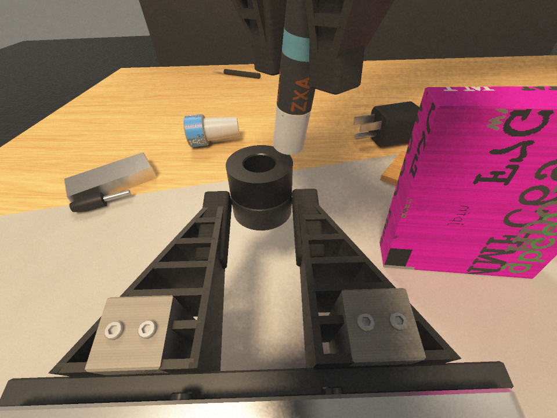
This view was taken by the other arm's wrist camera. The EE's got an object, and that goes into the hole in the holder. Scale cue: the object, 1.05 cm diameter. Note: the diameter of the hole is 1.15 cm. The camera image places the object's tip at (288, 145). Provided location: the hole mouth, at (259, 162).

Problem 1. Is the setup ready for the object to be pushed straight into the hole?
Not yet. Swing the object's tail end 6° to the left and 8° away from the viewer, pivoting on its tip. Move the object 10.2 mm to the left and 2.1 mm away from the viewer. Then slide it straight in.
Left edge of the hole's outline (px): (243, 162)
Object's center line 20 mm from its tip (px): (296, 89)
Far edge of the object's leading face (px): (287, 136)
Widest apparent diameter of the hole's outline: 31 px
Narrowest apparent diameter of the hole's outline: 18 px
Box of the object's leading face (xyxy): [273, 136, 302, 155]
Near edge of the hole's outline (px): (259, 171)
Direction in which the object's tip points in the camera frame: [-0.09, 0.62, 0.78]
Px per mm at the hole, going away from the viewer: 1.6
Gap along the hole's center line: 8.0 mm
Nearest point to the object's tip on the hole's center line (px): (258, 142)
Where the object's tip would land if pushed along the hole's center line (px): (287, 165)
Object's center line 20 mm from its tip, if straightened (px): (288, 84)
